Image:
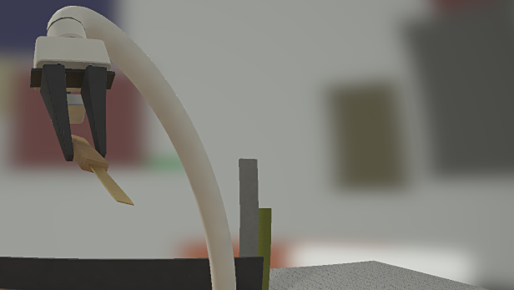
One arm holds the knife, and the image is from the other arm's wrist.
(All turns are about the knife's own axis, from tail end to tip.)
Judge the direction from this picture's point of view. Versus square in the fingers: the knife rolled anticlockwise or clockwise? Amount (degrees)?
16.6° clockwise
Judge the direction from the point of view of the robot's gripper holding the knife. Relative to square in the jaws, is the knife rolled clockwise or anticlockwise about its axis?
Anticlockwise
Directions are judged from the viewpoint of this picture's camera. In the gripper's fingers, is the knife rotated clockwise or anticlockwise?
Clockwise
